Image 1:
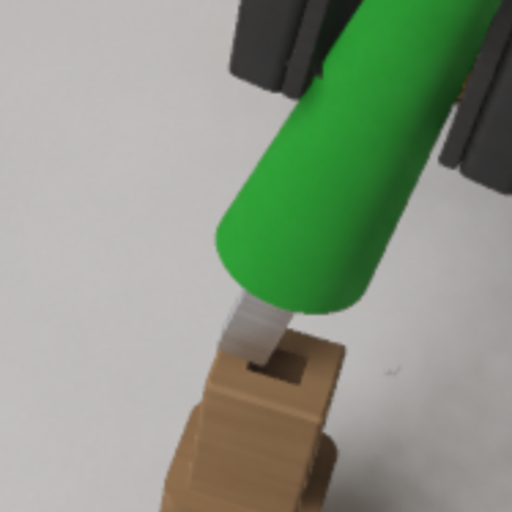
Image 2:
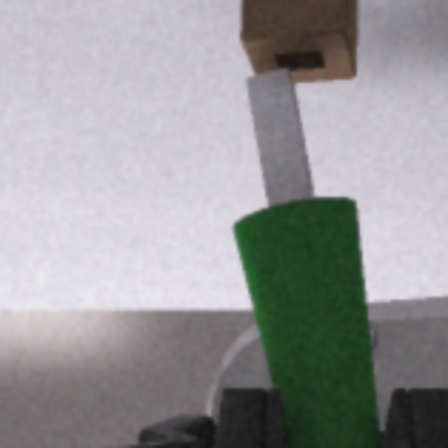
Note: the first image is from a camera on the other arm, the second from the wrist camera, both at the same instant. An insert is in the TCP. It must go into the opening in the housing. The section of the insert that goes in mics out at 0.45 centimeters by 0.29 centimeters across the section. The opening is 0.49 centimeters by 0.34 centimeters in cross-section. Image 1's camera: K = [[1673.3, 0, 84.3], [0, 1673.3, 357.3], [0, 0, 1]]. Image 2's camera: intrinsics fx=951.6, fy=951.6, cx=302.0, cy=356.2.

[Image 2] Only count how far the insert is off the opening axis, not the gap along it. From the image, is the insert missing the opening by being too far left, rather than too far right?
Yes
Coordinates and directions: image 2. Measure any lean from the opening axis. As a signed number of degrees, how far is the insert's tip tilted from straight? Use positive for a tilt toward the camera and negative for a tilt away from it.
+5°
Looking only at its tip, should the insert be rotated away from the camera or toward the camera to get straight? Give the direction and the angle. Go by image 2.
Away from the camera, 5°
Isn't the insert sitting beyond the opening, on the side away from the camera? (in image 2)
Yes
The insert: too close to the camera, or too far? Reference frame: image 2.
Too far
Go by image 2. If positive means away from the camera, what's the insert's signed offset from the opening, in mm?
+0.9 mm
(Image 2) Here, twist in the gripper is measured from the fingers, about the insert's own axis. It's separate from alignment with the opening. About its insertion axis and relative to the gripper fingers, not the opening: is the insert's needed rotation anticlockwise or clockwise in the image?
clockwise
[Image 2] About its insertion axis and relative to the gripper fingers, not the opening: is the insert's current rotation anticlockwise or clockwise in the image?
anticlockwise
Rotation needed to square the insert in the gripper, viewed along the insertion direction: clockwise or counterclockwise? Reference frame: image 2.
Clockwise
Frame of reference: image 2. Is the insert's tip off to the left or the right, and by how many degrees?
The left, 11°
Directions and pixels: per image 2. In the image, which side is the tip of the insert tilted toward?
Left
